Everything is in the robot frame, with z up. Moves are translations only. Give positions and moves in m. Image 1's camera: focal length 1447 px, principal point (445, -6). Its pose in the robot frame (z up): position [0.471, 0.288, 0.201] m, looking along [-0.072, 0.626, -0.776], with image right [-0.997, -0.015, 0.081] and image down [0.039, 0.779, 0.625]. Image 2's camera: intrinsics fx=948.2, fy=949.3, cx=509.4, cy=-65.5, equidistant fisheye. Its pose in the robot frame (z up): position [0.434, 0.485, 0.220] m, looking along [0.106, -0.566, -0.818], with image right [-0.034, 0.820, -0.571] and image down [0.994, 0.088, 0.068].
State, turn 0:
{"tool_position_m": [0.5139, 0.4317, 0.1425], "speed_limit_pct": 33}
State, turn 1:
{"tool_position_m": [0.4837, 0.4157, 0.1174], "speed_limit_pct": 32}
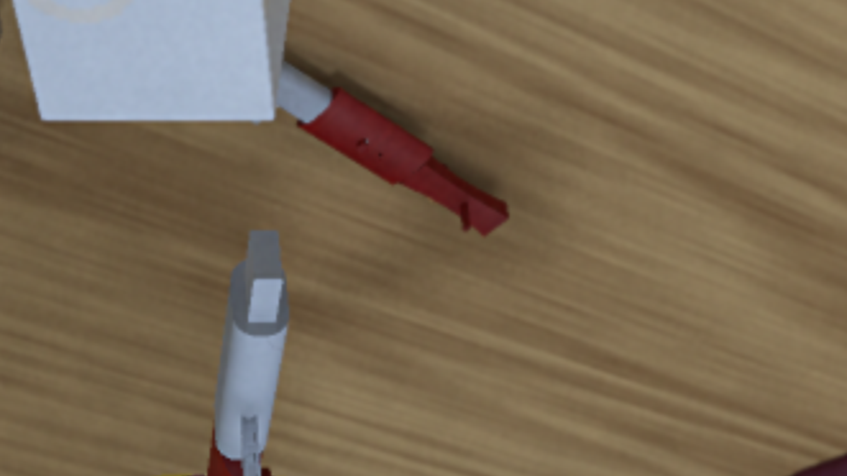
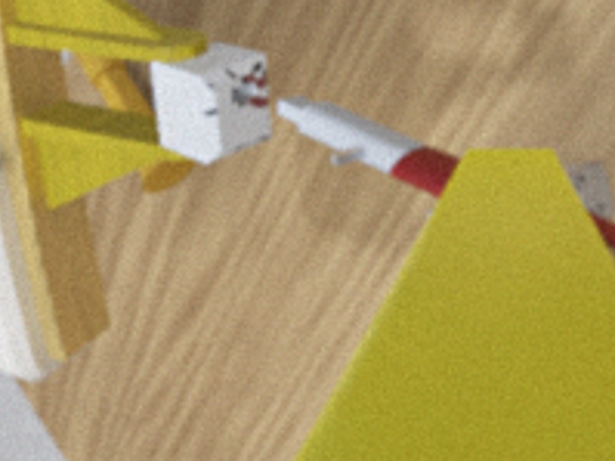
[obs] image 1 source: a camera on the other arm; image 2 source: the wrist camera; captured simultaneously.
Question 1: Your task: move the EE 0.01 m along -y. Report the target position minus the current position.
[0.0000, -0.0100, 0.0000]
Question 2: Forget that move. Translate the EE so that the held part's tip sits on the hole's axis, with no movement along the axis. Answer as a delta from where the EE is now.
[0.0023, 0.0000, -0.0045]
